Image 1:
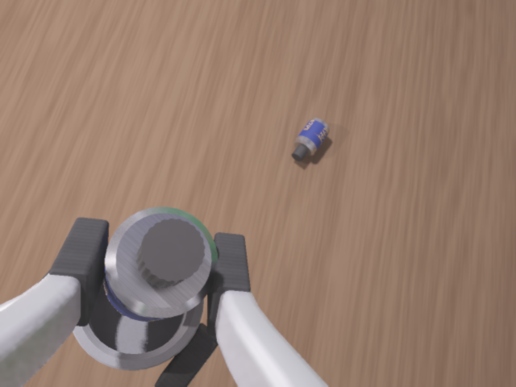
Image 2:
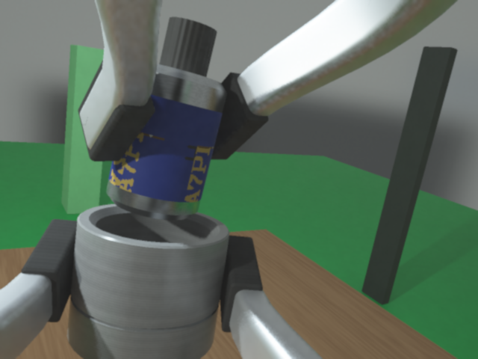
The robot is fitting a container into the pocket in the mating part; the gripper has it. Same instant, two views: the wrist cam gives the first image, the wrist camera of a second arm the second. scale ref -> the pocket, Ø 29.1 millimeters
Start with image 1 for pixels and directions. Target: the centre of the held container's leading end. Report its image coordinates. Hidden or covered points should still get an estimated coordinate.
[148, 277]
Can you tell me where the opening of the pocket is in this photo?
[138, 299]
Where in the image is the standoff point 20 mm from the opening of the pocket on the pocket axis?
[139, 287]
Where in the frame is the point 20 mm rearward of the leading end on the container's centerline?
[156, 268]
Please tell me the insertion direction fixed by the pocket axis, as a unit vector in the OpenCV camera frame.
[-0.25, 0.36, 0.90]
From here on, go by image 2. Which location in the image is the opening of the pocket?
[156, 221]
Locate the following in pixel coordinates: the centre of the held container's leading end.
[151, 206]
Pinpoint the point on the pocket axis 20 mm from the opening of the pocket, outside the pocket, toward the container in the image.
[166, 143]
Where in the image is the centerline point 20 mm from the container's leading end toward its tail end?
[168, 133]
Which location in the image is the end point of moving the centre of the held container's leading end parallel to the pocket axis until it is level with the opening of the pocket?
[150, 214]
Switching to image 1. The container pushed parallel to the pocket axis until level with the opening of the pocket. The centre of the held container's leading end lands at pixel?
[147, 279]
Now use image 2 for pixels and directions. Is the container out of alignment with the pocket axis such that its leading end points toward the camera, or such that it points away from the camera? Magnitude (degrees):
1° away
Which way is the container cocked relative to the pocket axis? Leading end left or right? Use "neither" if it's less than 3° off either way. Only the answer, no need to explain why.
Left
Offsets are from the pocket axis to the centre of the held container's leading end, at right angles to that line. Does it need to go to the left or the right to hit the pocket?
right
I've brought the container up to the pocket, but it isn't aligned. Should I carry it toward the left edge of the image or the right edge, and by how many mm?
The right edge, 1.6 mm
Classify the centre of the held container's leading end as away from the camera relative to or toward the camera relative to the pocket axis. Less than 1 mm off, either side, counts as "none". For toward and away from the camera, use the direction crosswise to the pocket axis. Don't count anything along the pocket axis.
Away
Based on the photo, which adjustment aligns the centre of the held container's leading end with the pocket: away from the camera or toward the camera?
Toward
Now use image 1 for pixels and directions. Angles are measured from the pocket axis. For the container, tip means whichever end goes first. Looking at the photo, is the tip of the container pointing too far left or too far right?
It's pointing too far left.
